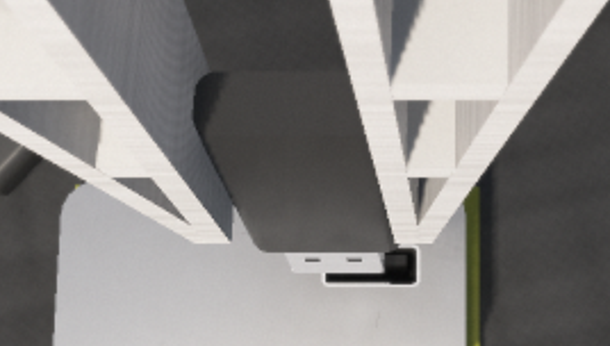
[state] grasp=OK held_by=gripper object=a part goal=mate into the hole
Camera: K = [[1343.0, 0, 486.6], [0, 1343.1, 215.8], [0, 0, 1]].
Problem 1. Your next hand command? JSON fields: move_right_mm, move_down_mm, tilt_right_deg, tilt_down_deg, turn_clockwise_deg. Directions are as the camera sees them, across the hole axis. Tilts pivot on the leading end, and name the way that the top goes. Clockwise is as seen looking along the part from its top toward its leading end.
{"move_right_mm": 3.7, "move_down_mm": -0.1, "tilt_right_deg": 1, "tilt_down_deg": 9, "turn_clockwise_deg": 0}
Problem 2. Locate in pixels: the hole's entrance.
(371, 265)
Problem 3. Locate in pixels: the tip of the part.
(338, 256)
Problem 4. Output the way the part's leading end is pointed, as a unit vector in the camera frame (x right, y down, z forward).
[0.00, 0.33, 0.94]
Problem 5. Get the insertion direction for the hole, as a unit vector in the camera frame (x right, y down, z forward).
[-0.02, 0.18, 0.98]
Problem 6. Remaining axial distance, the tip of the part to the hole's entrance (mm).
Unclear from nearly end-on: about 2 to 22 mm. A look from the side would settle it.
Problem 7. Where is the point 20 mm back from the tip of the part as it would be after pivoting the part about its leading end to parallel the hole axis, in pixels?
(323, 230)
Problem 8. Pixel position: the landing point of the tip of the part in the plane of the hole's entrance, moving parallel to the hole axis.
(344, 266)
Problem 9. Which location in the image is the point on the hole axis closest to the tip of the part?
(367, 256)
